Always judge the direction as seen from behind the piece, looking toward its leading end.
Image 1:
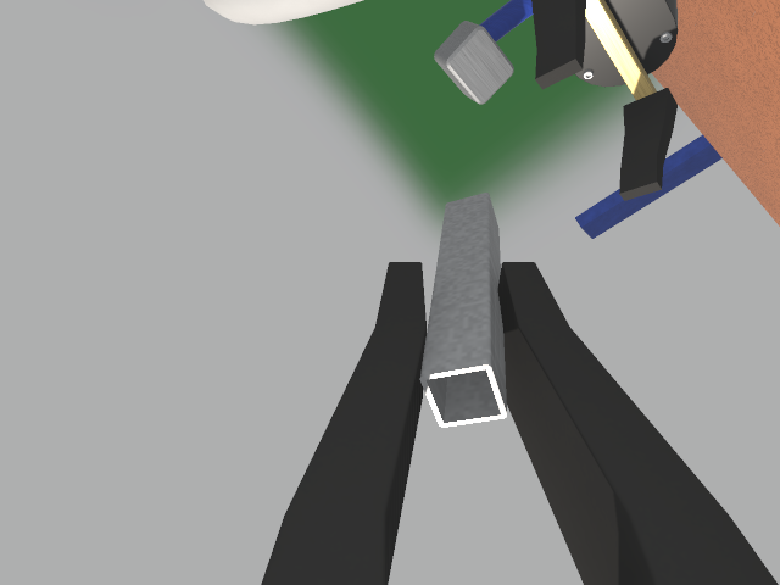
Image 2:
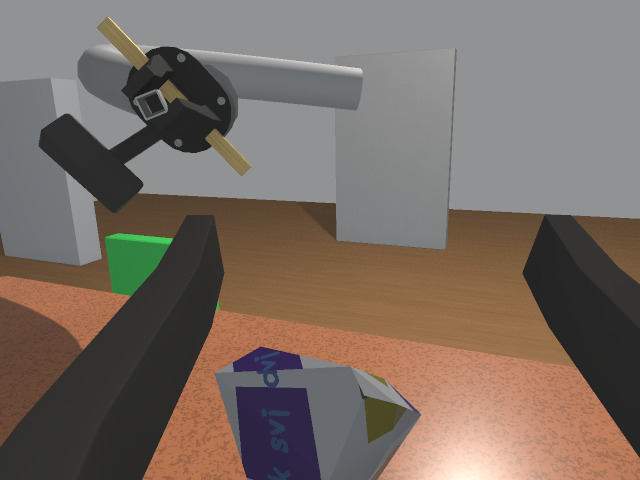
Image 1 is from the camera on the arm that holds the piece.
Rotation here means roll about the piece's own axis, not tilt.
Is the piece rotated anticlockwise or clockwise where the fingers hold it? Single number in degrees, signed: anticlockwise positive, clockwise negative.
+19.9
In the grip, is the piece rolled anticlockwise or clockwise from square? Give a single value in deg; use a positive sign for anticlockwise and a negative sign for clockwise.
+19.9
